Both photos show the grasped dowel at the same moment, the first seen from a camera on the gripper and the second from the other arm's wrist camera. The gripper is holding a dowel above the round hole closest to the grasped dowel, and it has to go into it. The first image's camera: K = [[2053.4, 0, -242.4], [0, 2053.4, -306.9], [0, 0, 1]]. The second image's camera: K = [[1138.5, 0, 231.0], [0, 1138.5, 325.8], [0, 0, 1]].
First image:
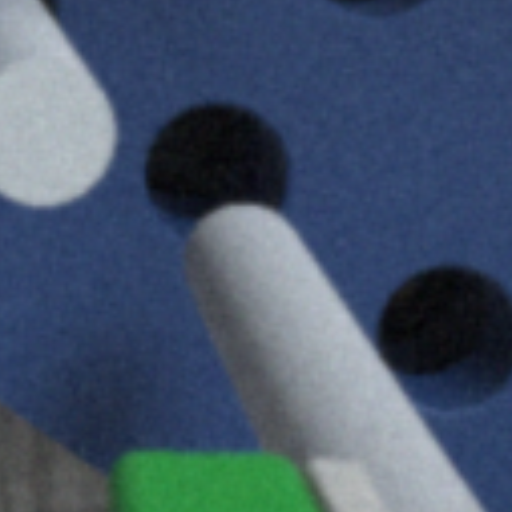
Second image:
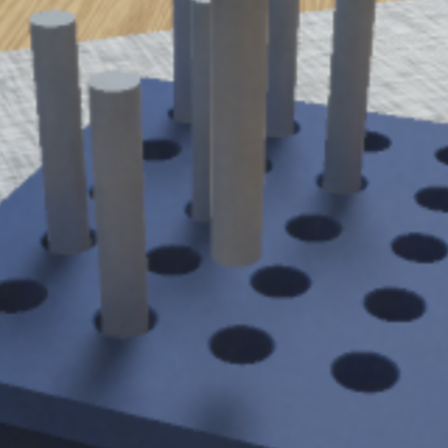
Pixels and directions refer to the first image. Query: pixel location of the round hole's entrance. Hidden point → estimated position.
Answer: [216, 177]
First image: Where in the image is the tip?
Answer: [243, 264]
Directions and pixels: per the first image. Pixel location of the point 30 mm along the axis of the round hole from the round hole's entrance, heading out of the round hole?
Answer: [322, 308]
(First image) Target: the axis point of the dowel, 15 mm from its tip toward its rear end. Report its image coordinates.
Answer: [295, 356]
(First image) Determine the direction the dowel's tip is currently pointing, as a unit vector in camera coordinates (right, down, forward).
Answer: [0.06, -0.04, 1.00]
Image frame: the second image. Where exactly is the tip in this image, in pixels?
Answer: [236, 253]
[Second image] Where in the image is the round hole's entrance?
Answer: [241, 344]
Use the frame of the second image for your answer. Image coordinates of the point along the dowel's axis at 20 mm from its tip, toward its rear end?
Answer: [238, 122]
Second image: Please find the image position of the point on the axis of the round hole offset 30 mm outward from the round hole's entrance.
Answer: [245, 159]
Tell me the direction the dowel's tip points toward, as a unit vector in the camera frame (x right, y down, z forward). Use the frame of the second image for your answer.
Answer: [-0.01, 0.80, 0.60]
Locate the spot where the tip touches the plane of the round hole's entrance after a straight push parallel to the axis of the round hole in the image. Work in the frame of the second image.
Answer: [234, 351]
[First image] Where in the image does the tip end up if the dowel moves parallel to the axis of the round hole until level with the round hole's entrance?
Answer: [194, 197]
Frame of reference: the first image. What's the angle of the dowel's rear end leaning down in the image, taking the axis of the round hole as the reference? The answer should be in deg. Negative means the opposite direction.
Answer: 3
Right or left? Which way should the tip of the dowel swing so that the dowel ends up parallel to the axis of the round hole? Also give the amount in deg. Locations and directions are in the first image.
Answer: 1° left
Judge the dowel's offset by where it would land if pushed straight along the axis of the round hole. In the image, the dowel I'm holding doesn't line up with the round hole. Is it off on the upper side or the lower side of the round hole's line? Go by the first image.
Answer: lower
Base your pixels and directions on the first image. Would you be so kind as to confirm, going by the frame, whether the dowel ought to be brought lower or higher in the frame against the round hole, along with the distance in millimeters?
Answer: Higher, 1 mm
